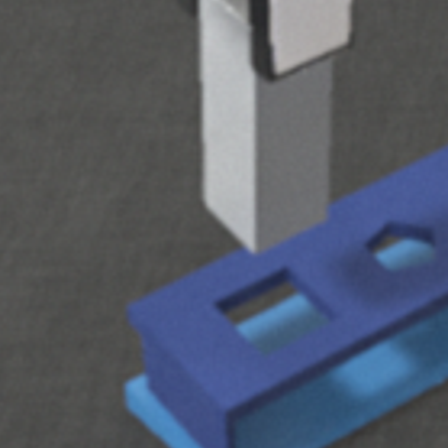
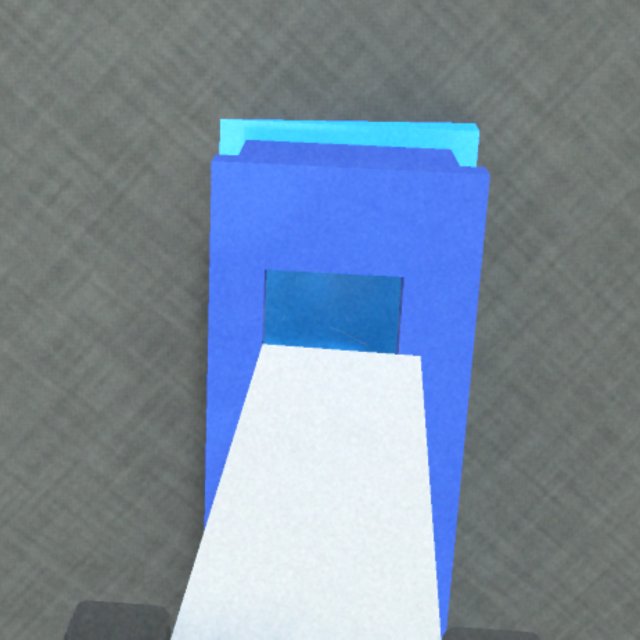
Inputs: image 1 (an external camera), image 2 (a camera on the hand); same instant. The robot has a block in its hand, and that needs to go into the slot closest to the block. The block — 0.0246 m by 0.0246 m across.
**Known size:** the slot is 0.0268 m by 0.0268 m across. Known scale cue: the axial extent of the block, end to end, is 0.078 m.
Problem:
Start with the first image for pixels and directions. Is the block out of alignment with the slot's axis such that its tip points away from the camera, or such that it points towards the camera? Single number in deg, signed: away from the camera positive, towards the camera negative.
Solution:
+1.9

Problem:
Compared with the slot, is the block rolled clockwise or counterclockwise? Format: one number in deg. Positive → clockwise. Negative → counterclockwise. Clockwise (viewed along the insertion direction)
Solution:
0.0

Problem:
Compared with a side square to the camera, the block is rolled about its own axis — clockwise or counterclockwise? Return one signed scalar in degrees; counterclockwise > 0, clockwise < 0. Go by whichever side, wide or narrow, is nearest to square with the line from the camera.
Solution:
+34.8

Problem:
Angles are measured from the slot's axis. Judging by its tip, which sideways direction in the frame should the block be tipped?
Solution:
Right

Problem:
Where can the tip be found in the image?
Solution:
(266, 212)

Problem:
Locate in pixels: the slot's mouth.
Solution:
(276, 310)

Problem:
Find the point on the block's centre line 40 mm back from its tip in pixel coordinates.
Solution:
(266, 102)

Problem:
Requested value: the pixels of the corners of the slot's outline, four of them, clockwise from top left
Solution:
(212, 303), (287, 265), (340, 316), (264, 356)

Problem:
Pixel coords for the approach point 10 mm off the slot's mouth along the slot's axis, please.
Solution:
(275, 285)

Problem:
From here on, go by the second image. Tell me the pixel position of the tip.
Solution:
(336, 420)

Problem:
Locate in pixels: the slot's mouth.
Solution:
(330, 338)

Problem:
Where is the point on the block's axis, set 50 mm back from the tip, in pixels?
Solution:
(314, 626)

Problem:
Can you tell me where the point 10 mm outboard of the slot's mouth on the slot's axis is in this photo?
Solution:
(330, 358)

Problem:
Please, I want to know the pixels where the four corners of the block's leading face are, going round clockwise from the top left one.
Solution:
(262, 343), (420, 355), (408, 495), (258, 482)

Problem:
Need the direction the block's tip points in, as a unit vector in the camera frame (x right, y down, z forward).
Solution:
[0.11, -0.27, 0.96]

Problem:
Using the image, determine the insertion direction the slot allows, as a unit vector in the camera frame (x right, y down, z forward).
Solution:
[0.06, -0.27, 0.96]

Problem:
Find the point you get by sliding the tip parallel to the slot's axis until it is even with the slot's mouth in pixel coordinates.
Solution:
(337, 333)

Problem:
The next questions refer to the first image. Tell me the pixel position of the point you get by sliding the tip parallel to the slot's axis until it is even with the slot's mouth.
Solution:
(270, 309)

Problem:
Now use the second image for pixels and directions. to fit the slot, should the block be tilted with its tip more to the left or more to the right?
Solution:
left

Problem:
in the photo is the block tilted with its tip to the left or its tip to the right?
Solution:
right

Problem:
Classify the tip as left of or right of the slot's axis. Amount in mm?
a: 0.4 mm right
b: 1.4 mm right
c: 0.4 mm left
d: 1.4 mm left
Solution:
b

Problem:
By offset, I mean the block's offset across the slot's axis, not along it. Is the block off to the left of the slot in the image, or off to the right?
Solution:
It's off to the right.
